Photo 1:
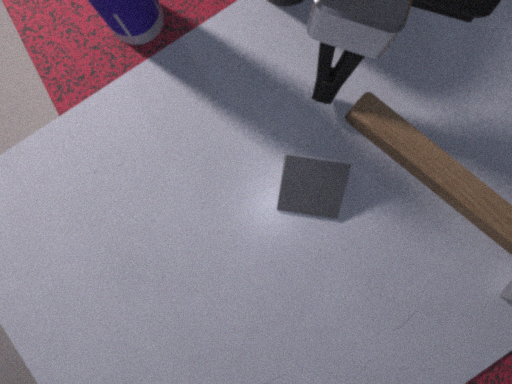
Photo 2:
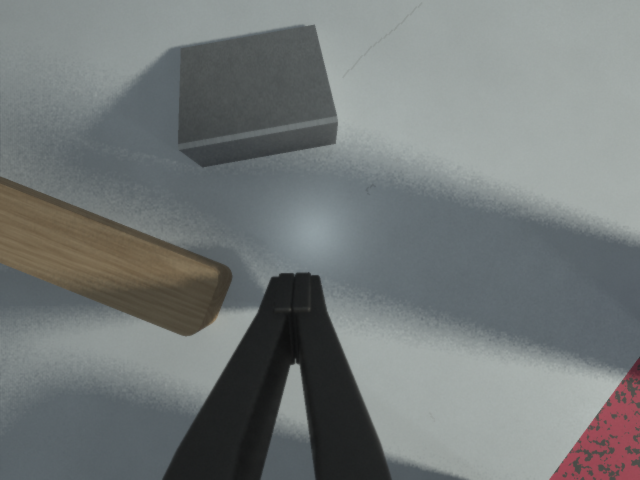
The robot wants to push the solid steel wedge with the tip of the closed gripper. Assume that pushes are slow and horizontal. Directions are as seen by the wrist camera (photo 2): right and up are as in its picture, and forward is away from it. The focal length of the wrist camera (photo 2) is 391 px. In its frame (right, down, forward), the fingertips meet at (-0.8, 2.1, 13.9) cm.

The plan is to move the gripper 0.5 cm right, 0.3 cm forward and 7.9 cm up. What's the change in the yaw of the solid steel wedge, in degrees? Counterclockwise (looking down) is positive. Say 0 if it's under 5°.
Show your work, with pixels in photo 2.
The push goes from (296, 298) to (310, 79).
In photo 2, it goes mostly up.
The center of mass is at (258, 104). Projected to the push's height, it's at (255, 97).
The push's line passes right of the center of mass.
Pushing up, right of the center of mass, turns it counterclockwise.
Answer: 41

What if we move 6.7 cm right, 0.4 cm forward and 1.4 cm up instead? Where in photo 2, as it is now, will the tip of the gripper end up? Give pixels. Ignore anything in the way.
(479, 259)
